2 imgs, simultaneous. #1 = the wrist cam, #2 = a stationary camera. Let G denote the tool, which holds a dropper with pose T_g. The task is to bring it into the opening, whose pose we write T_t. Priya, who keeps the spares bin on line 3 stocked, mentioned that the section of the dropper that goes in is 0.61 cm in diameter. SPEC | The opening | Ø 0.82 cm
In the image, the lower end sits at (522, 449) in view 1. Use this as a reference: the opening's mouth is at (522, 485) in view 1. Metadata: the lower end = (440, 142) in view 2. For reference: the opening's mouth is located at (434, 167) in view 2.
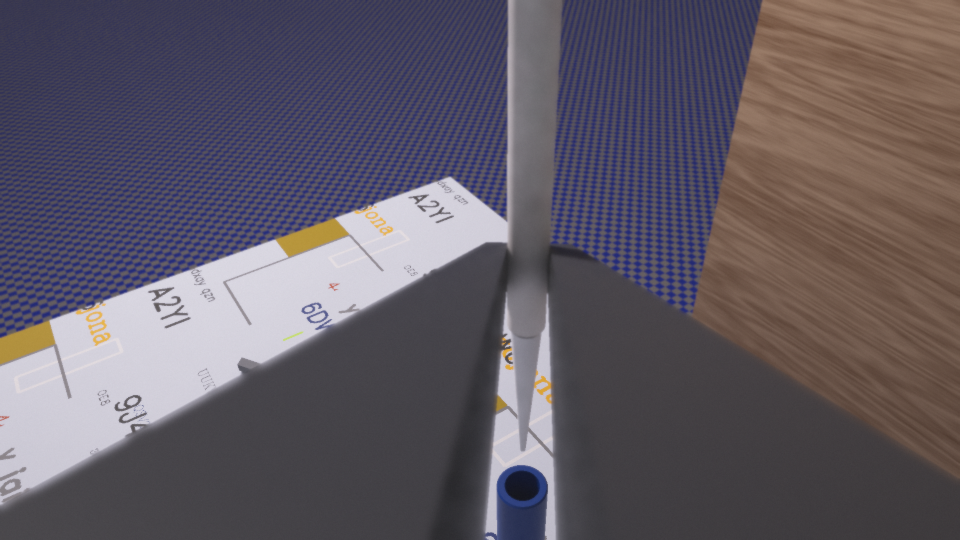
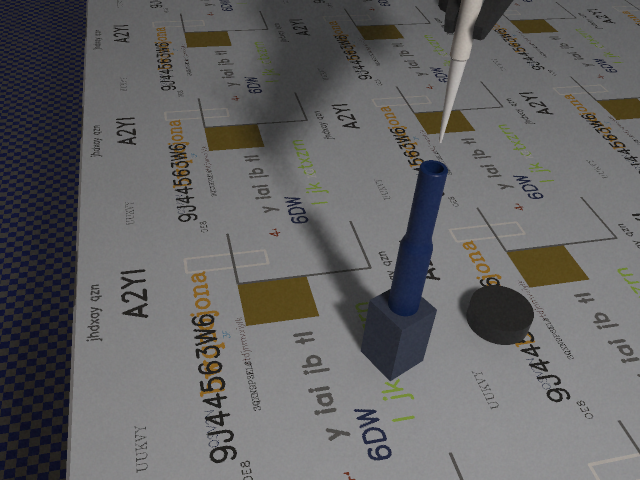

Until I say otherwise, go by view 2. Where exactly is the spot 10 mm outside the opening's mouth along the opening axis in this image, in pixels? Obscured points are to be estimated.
(438, 147)

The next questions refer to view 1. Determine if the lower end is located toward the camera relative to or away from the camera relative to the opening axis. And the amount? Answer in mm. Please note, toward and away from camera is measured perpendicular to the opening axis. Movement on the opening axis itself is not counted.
away, 0.3 mm

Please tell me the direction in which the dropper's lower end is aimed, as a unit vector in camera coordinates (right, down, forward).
[0.02, 0.78, 0.62]

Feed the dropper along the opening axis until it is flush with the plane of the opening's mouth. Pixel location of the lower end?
(521, 484)

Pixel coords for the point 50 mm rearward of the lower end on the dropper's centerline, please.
(527, 273)

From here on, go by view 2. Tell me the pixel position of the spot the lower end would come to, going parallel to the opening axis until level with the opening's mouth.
(434, 168)

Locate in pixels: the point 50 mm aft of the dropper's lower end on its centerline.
(466, 24)
